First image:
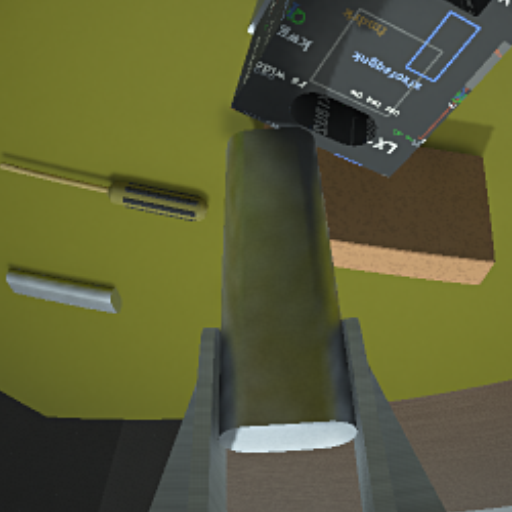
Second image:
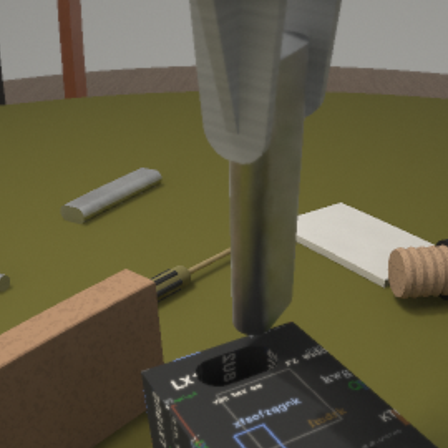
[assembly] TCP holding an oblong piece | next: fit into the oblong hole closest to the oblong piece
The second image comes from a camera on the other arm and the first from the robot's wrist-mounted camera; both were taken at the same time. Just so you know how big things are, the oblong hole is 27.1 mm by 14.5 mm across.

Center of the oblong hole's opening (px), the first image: [334, 120]
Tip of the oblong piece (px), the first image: [271, 146]
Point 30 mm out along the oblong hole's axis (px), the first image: [325, 200]
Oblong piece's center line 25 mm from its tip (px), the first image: [274, 207]
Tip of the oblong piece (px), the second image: [263, 308]
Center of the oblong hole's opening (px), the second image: [237, 365]
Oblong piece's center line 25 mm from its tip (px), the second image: [264, 247]
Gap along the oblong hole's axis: 11.1 mm
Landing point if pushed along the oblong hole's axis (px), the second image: [263, 337]
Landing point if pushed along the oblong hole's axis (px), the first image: [276, 119]
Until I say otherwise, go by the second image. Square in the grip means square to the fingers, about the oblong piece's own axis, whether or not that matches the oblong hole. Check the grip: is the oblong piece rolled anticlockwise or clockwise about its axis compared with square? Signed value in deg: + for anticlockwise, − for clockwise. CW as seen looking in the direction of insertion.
0
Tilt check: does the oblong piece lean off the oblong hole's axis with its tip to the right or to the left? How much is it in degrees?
0 degrees
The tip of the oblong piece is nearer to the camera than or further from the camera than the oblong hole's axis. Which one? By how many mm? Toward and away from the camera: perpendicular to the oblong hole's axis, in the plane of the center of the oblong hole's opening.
14.8 mm further
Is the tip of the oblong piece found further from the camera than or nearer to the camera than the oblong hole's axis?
Further
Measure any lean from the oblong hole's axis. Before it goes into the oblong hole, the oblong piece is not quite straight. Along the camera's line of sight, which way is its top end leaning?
Toward the camera
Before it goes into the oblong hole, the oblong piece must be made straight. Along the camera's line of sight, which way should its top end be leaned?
Away from the camera
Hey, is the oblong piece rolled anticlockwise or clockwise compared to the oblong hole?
Anticlockwise
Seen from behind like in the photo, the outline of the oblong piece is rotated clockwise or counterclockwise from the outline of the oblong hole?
counterclockwise
